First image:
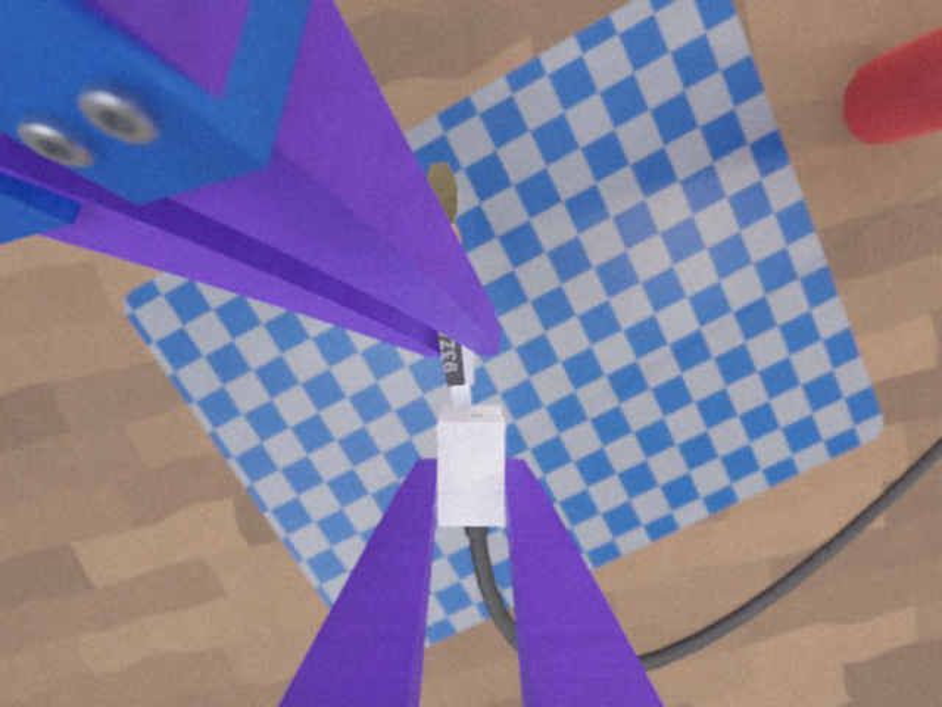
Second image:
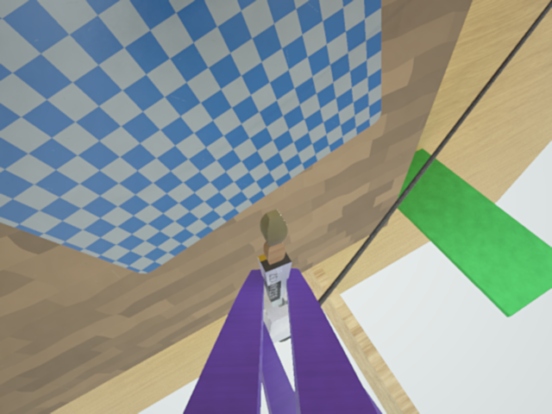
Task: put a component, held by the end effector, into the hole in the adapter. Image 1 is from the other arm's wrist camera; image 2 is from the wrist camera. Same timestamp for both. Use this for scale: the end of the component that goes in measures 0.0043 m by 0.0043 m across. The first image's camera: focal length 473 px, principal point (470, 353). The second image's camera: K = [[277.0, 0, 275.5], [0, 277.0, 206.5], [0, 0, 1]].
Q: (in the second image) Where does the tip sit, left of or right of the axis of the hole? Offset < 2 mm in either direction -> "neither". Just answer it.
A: left
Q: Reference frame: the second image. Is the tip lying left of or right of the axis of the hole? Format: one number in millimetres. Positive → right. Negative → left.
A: -2.7
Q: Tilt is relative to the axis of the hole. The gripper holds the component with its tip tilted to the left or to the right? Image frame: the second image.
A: The tip is tilted to the right.
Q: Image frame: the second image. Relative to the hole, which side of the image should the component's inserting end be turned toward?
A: Left
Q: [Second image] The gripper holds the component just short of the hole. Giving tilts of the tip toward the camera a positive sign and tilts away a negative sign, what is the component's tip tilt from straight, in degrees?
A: -3°
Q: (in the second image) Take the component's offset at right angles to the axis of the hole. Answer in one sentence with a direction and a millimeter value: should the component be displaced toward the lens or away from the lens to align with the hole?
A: It should be displaced 1.8 mm away from the lens.
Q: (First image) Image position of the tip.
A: (463, 408)
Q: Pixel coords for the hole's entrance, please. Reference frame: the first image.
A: (476, 415)
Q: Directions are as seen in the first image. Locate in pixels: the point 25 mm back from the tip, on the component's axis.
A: (453, 305)
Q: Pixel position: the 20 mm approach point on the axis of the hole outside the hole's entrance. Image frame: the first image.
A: (476, 333)
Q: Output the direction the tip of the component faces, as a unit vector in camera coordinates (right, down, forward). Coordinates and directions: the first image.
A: [0.09, 0.99, 0.12]
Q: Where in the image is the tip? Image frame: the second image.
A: (275, 301)
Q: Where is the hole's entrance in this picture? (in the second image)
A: (281, 300)
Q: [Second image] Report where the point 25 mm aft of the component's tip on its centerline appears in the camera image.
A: (274, 271)
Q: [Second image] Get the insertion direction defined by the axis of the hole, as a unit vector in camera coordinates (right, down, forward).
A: [-0.07, 0.73, 0.68]
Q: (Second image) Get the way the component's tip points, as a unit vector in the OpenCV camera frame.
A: [0.01, 0.70, 0.71]
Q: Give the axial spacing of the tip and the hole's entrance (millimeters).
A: 1.8
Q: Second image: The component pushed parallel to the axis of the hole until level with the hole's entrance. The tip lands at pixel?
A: (275, 303)
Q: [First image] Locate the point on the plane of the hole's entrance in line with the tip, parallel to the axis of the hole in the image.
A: (463, 415)
